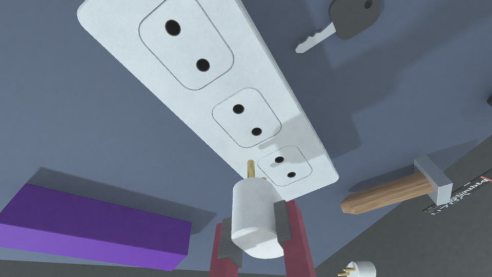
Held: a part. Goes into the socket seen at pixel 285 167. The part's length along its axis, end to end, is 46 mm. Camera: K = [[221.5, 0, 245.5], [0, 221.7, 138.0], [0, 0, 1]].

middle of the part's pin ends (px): (257, 170)
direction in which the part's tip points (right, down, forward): [-0.01, -0.67, 0.74]
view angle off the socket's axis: 50 degrees
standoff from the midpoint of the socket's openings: 7.5 mm
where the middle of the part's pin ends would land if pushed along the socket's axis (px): (256, 161)
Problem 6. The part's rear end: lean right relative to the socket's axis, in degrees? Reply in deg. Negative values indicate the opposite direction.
-3
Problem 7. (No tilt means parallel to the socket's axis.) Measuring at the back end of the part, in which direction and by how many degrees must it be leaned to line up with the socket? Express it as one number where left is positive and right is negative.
-3°
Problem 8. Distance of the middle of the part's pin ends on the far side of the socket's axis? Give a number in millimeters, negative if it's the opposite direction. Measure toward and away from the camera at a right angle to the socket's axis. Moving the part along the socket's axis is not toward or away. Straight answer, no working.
-11.1
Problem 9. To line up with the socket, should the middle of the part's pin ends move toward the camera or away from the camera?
away
